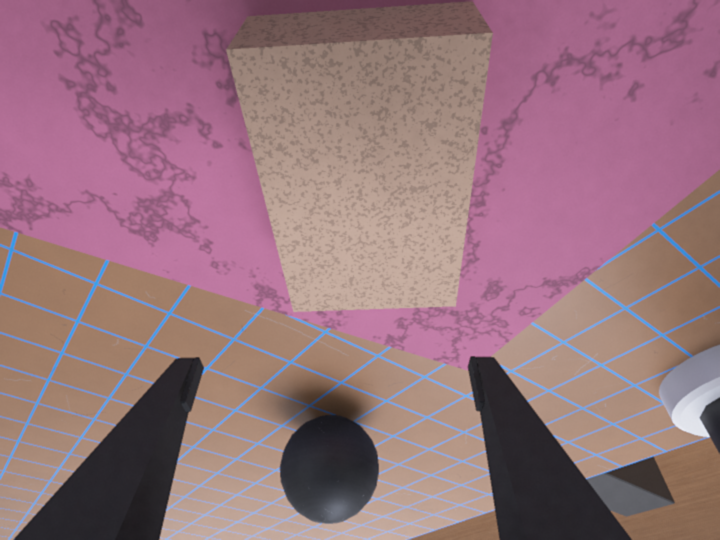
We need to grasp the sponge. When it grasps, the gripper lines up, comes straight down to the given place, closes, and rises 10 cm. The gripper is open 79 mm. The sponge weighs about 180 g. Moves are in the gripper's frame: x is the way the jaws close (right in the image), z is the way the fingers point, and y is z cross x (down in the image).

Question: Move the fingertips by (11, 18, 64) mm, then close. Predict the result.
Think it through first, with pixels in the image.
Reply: Open fingertips: (277, 258) and (462, 257)
Their height above the table: 16 mm
Way in: clear.
The fingers overlap it by 14 mm from their tips.
Width at the pads: 69 mm
Once gripped, the pads press on it head-on.
Weight: about 180 g
Center of mass: (367, 183), 37 mm horizontally from the middle of where it's gripped
The pads can hold that.
Answer: It's held firmly, and lifts cleanly.

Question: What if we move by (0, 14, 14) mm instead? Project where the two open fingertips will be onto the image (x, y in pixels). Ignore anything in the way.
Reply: (224, 349) and (455, 348)

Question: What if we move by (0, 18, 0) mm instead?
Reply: (216, 393) and (460, 392)

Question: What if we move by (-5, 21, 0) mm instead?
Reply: (205, 397) and (444, 396)

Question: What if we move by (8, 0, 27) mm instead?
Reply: (246, 294) and (478, 292)

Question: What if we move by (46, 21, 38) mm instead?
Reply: (359, 310) and (564, 308)

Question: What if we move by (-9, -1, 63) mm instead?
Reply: (221, 225) and (420, 224)

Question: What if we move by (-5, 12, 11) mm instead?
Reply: (204, 354) and (441, 353)

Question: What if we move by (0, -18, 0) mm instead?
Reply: (184, 324) and (478, 322)
